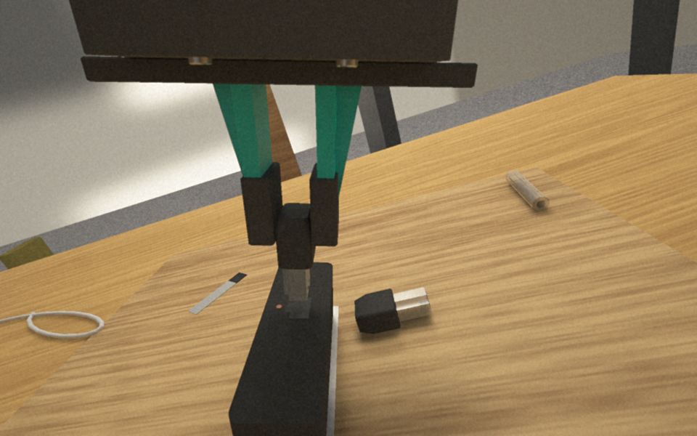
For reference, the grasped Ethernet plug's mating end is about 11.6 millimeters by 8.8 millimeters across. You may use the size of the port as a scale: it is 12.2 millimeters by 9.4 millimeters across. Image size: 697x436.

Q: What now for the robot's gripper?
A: It's lined up and straight, so slide it straight in.
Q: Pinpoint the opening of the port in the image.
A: (300, 307)
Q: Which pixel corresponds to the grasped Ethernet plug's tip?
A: (299, 291)
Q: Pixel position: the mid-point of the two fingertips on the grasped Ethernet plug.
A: (296, 232)
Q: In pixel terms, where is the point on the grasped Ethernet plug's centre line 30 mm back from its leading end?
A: (295, 220)
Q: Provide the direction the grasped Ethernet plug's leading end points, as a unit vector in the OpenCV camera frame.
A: [-0.02, 0.91, 0.42]
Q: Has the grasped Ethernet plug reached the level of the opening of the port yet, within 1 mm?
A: No
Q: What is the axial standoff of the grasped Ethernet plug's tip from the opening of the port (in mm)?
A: 8 mm
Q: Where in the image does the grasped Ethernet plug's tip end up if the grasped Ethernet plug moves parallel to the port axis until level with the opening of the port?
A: (300, 307)
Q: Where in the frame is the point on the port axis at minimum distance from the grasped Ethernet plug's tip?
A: (299, 291)
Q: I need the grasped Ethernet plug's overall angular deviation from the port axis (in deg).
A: 0°
